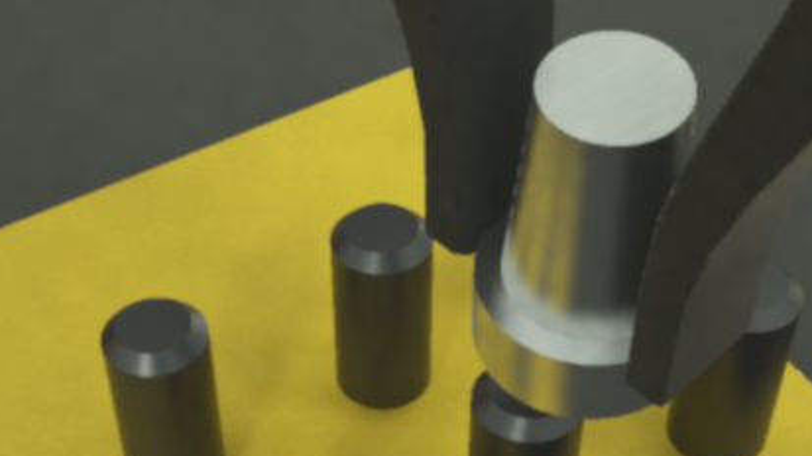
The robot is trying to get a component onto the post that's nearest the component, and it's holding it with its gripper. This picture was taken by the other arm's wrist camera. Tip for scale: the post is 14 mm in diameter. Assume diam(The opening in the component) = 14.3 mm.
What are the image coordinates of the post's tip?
(529, 387)
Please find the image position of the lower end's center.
(584, 327)
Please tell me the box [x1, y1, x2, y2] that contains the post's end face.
[487, 357, 570, 418]
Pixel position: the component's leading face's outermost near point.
(576, 420)
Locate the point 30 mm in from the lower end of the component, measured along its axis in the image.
(607, 145)
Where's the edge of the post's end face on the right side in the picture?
(570, 391)
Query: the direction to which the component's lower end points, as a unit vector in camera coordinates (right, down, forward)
[0.07, 0.56, 0.83]
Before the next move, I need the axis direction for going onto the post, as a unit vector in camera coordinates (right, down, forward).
[0.04, 0.66, 0.75]
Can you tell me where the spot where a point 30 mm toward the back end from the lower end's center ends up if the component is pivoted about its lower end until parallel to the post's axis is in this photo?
(610, 119)
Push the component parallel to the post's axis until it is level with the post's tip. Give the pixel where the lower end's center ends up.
(577, 391)
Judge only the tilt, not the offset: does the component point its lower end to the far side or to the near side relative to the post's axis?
far side
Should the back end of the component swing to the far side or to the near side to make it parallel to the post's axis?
far side
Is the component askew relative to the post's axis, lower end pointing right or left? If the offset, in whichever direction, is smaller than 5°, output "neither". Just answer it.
neither
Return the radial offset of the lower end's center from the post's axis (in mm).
5.7 mm
